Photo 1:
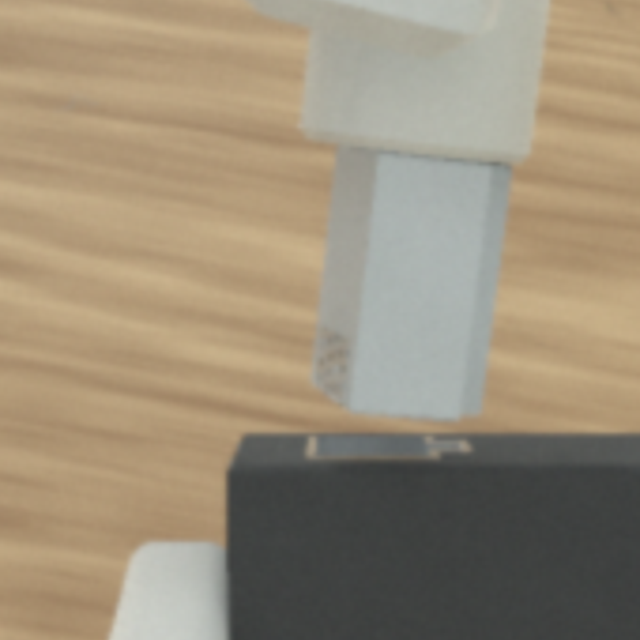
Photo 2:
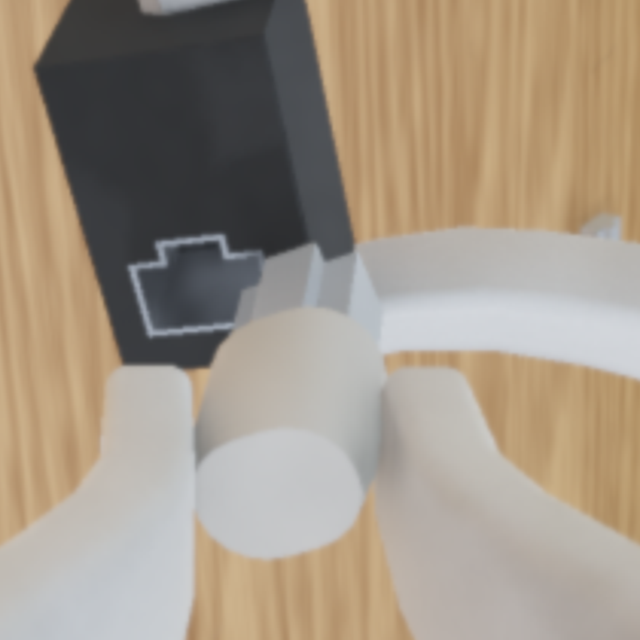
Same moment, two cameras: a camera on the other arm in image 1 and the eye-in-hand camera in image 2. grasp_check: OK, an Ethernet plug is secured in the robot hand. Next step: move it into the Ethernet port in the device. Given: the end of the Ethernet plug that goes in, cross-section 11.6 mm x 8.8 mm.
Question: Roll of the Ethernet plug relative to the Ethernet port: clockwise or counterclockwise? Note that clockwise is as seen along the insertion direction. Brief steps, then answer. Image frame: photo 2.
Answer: Across its tip, its midline runs from [256, 318] to [370, 280]
Matched to the Ethernet port, that would run from [252, 307] to [374, 291]
So it's rolled about 12° counterclockwise
=> counterclockwise
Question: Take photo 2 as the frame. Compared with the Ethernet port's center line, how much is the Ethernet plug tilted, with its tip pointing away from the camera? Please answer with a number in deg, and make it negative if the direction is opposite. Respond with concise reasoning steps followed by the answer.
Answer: If it were straight, the Ethernet plug would be seen about 34° from end-on
It's seen about 26° from end-on
Its tail end leans 34 - 26 = 8° towards the camera, so its tip points away from the camera
=> 8
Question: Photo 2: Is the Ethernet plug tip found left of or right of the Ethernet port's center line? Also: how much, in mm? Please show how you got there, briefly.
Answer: Tip at [312, 299], Ethernet port at [204, 294]
Gap along the axis ≈ 3.8 mm
Pushed straight in, it lands at [317, 278]
Its miss has a component of 105.8 px right
Scale that way ≈ 10.31 px/mm
Offset = 105.8 / 10.31 = 10.3 mm
=> right, 10.3 mm
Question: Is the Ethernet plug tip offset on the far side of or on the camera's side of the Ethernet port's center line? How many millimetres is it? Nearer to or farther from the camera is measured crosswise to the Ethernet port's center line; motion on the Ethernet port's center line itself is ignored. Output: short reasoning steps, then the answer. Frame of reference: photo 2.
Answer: Photo 2: tip at [312, 299], Ethernet port at [204, 294]
Photo 1: tip at [381, 403], Ethernet port at [371, 446]
Let g be the gap along the axis, d the offset away from photo 2's camera, and s the offset to the right in photo 2
s ≈ 10.3 mm
In photo 2 it looks -2.4 mm out along the axis: 0.56 g + 0.83 d - 0.04 s = -2.4
In photo 1 it looks 2.6 mm out along the axis: 0.99 g + 0.04 d - 0.09 s = 2.6
Solving: g = 3.8 mm, d = -4.9 mm
=> camera's side, 4.9 mm
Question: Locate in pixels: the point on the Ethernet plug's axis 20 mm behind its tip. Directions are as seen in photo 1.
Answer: [422, 63]
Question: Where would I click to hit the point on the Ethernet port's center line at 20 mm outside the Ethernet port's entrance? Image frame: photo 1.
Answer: [372, 136]
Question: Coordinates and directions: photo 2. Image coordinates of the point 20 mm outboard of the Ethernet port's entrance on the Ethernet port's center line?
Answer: [167, 415]
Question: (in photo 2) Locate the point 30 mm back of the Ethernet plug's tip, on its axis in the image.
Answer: [281, 464]
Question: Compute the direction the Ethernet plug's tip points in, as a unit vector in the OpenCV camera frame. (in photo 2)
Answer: [0.16, -0.50, 0.85]
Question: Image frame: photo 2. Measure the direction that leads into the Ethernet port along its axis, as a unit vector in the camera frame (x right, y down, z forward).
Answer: [0.19, -0.60, 0.78]
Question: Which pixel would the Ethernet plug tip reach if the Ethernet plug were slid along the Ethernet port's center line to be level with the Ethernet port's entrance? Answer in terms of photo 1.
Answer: [381, 466]
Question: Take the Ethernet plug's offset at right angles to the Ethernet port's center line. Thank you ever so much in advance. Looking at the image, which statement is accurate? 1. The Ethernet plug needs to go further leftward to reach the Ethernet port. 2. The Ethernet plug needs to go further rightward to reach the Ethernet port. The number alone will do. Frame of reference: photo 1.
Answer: 1
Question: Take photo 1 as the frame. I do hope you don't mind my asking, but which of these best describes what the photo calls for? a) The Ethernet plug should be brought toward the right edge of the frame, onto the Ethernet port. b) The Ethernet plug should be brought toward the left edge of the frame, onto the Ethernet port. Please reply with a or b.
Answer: b
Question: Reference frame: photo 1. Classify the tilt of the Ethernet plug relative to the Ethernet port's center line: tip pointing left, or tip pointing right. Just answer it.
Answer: left
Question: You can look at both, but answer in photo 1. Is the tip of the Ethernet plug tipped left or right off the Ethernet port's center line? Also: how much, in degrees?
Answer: left, 7 deg
